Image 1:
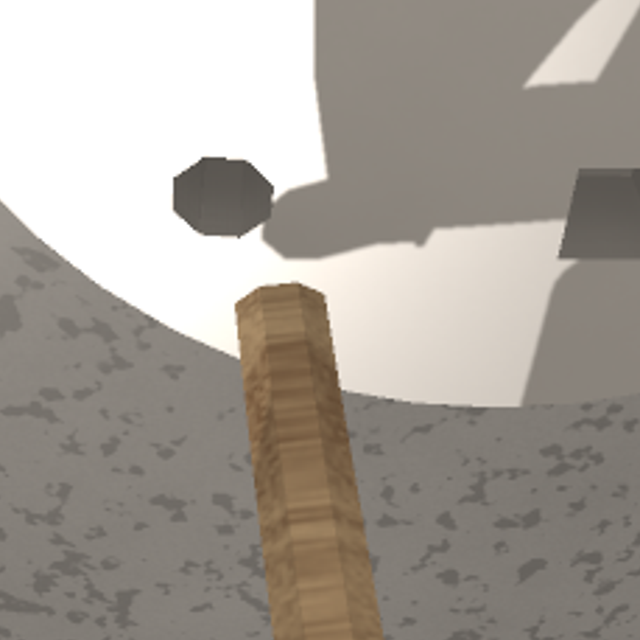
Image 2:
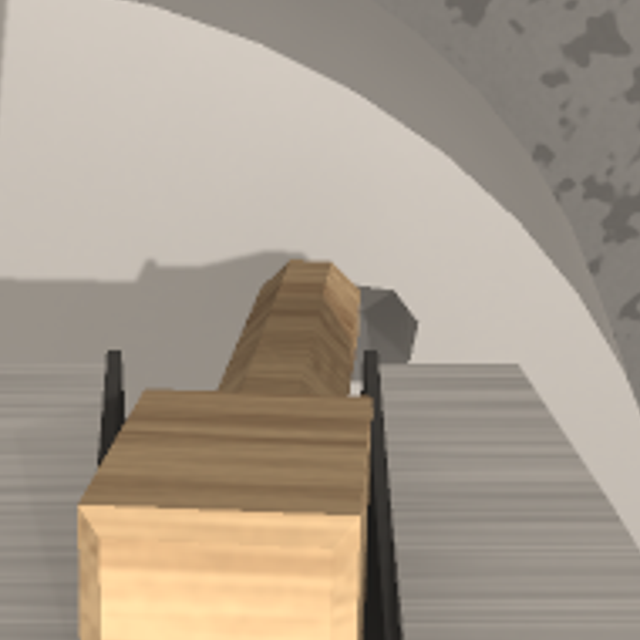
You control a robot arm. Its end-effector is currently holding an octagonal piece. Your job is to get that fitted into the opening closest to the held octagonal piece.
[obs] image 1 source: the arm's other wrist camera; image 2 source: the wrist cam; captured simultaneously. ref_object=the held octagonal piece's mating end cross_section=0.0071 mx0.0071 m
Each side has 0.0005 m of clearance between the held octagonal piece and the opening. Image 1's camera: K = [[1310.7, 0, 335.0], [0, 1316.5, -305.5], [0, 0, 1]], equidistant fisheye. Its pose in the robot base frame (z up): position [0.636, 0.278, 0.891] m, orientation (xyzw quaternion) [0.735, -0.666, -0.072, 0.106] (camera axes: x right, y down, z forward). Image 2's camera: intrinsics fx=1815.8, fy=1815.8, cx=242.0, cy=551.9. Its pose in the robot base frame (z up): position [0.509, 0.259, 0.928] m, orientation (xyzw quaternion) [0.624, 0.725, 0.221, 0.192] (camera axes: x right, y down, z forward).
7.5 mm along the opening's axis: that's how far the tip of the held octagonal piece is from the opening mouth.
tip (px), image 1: (280, 309)
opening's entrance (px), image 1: (222, 198)
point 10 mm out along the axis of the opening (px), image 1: (217, 274)
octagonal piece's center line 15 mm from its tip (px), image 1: (303, 472)
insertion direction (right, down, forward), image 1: [-0.04, -0.25, 0.97]
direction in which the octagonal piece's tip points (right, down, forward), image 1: [-0.13, -0.48, 0.87]
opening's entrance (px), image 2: (362, 335)
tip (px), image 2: (309, 309)
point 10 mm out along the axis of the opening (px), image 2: (369, 399)
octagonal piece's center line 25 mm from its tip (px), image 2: (285, 396)
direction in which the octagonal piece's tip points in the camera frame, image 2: [0.09, -0.33, 0.94]
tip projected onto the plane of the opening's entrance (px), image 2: (306, 264)
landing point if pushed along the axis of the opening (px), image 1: (280, 251)

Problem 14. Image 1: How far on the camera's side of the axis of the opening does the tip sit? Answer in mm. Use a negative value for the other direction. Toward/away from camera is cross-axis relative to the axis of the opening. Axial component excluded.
-5.4

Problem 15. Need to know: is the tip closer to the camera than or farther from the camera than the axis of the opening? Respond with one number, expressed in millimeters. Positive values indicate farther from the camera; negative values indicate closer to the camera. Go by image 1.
5.4

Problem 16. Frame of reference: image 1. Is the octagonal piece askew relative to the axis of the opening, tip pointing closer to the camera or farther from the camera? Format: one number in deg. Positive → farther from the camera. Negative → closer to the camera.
-14.2

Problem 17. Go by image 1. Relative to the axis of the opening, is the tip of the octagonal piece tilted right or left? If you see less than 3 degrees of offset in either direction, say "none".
left

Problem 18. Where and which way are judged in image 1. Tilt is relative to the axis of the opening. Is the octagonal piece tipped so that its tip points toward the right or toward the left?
Its tip points toward the left.
